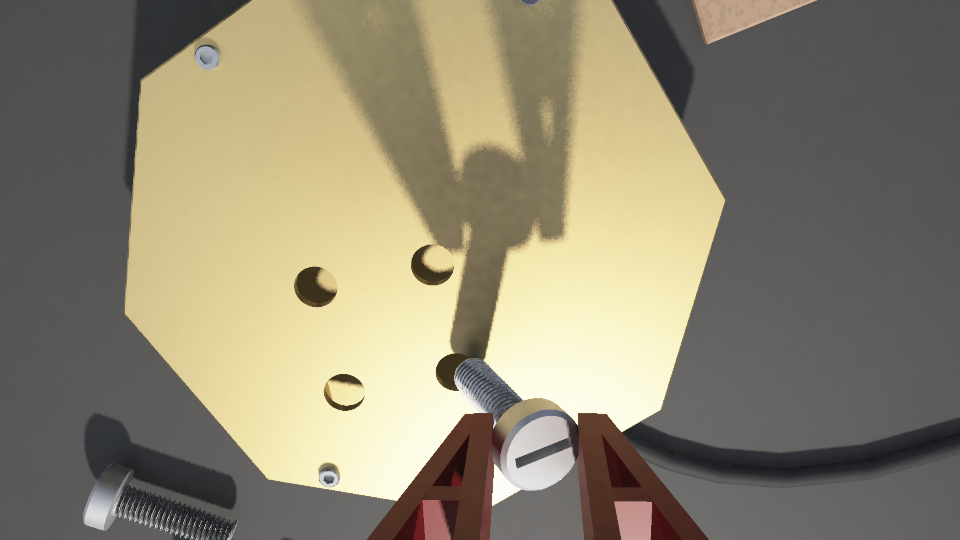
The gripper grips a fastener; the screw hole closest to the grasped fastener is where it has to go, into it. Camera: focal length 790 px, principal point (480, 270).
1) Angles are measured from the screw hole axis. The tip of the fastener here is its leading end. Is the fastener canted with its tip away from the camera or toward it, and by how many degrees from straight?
Tip away from the camera, 2°
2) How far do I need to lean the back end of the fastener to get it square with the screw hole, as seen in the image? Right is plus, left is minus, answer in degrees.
-21°
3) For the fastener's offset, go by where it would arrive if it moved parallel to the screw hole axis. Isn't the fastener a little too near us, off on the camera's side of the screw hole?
Yes
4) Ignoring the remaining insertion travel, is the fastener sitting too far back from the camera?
No.
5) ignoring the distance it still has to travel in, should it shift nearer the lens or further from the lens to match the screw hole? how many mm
further from the lens, 1.3 mm
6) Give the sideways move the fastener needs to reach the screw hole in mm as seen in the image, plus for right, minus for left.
-3.1 mm
